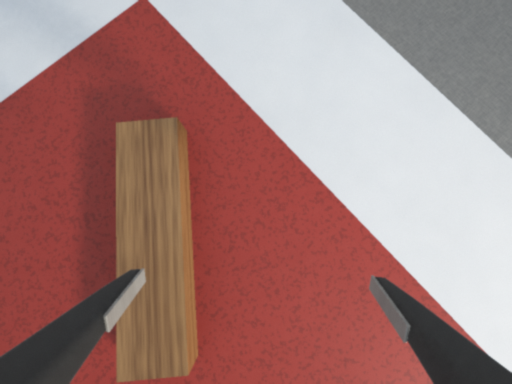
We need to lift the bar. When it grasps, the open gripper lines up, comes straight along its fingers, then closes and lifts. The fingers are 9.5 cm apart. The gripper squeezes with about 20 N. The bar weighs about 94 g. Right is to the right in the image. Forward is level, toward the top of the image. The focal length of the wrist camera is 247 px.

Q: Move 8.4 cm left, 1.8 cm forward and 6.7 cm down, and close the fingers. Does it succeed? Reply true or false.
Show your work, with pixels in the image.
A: Open fingertips: (72, 231) and (205, 235)
Their height above the table: 0.5 cm
Way in: clear.
The fingers overlap it by 2.2 cm from their tips.
Width at the pads: 4.1 cm
Once gripped, the pads press on it head-on.
Weight: about 94 g
Center of mass: (156, 238)
The pads can hold that.
Answer: true
